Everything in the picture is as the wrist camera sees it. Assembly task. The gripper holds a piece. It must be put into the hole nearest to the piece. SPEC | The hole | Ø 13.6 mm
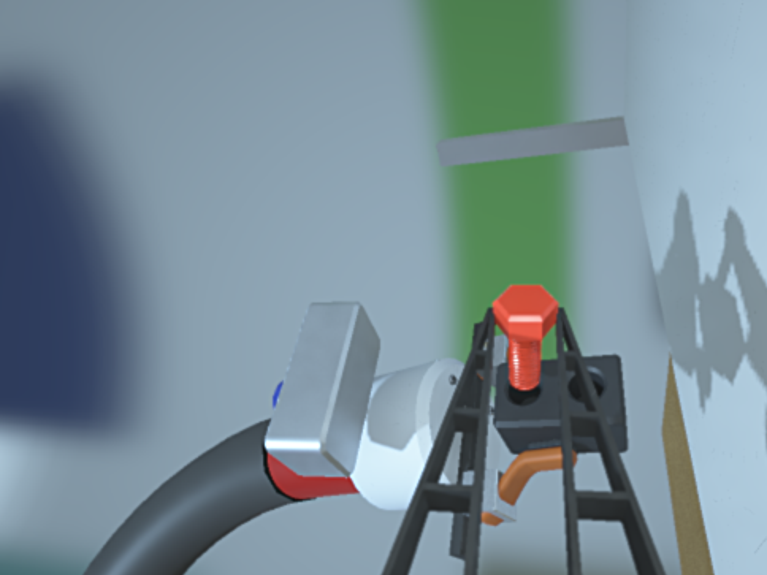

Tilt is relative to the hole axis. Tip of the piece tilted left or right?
Left
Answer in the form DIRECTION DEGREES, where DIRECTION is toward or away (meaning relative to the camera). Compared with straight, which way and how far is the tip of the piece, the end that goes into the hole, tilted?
toward 7
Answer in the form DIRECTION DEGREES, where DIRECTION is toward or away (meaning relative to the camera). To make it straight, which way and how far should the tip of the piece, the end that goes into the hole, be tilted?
away 7
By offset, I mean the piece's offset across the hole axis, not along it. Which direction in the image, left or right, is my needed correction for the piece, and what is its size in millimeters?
Left, 2 mm
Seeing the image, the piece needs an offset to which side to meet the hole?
The left
